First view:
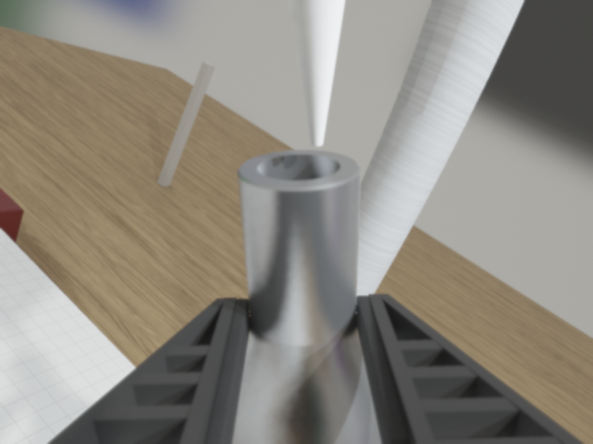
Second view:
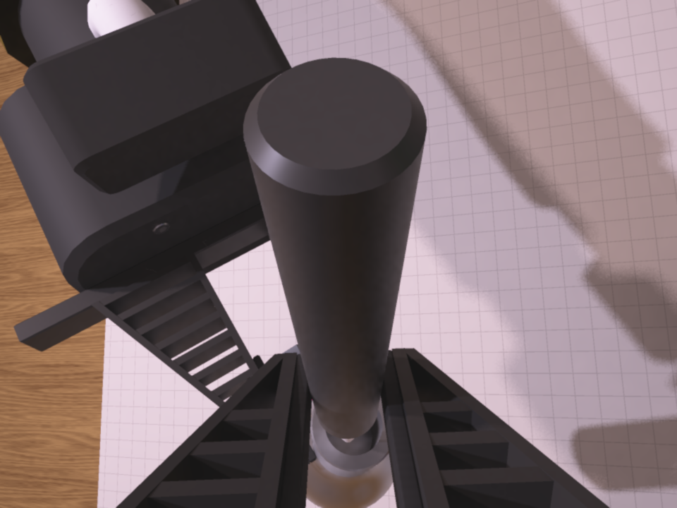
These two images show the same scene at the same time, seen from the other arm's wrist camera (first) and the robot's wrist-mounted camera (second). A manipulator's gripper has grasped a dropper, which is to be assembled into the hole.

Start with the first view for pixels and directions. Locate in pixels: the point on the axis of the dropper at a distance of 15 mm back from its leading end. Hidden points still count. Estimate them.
(316, 47)

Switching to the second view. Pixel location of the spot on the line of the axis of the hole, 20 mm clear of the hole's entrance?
(359, 410)

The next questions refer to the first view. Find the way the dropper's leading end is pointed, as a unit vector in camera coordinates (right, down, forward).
[0.02, 0.86, 0.51]

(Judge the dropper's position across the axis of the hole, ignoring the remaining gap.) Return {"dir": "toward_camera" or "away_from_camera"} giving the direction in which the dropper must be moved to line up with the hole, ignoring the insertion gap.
{"dir": "toward_camera"}

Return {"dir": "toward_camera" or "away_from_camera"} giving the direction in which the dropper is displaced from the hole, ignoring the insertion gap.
{"dir": "away_from_camera"}

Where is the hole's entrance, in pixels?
(298, 166)

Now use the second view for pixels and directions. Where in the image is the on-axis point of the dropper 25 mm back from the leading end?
(346, 411)

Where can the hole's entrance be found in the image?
(353, 424)

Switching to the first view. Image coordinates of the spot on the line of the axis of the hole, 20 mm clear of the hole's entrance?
(295, 33)

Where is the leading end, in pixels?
(316, 144)

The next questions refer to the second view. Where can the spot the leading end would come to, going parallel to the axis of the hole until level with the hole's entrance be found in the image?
(347, 439)

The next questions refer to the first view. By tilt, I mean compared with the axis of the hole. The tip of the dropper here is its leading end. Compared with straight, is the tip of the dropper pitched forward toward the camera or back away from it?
The tip is pitched back away from the camera.

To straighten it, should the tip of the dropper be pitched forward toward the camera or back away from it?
The tip should be pitched forward toward the camera.

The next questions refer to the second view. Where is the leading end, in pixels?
(348, 438)

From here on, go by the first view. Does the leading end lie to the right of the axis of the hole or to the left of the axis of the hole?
Right

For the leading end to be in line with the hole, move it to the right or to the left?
Left

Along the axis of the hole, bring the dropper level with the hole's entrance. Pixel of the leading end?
(316, 162)

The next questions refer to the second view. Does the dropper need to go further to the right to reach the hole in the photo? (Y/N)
Y
